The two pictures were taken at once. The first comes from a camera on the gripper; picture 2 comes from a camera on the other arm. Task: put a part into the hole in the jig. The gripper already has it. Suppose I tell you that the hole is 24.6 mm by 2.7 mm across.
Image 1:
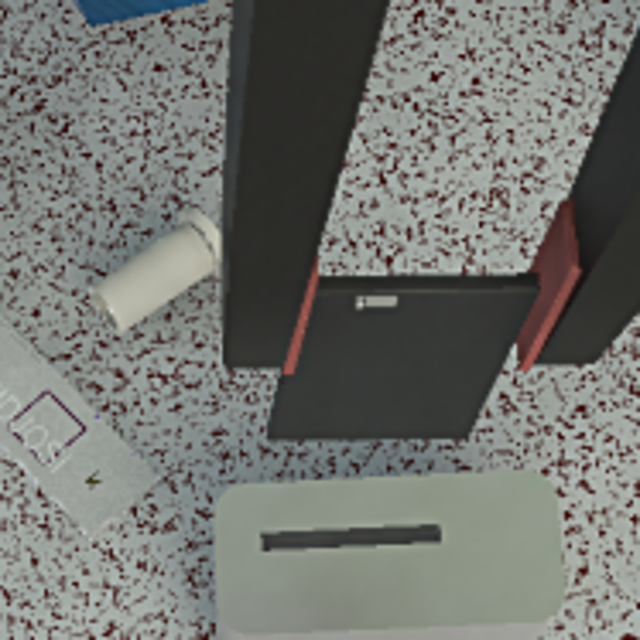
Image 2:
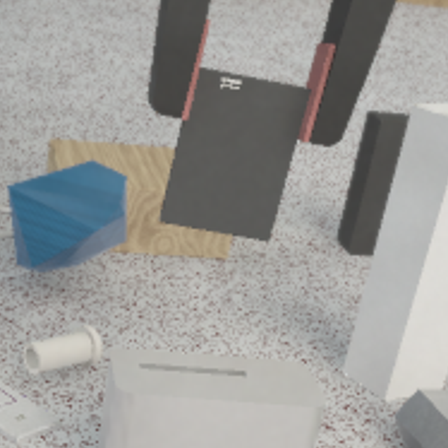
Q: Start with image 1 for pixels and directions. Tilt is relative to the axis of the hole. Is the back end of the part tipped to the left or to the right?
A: right
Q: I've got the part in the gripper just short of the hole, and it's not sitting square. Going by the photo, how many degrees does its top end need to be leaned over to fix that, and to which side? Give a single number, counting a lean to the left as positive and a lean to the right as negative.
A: 4°
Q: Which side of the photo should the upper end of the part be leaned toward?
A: The left.
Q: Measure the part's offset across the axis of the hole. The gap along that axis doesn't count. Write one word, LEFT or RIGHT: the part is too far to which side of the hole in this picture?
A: LEFT
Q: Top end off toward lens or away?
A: away
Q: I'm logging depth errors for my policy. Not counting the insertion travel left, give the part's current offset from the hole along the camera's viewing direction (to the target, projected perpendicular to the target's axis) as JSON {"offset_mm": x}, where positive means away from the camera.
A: {"offset_mm": 1.8}
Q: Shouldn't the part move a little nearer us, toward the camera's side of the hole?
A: Yes
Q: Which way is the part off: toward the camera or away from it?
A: Away from the camera, 1.8 mm.
